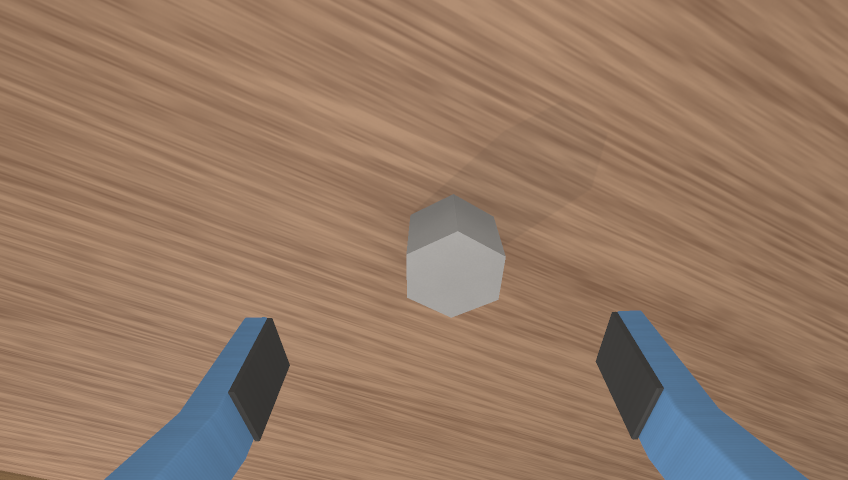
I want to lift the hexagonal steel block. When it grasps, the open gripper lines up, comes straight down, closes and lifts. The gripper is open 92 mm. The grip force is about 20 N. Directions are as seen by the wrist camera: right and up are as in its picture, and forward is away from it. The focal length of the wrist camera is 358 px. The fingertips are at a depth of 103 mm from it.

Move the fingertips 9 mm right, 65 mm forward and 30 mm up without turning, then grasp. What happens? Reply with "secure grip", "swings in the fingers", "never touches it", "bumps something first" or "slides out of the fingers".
secure grip
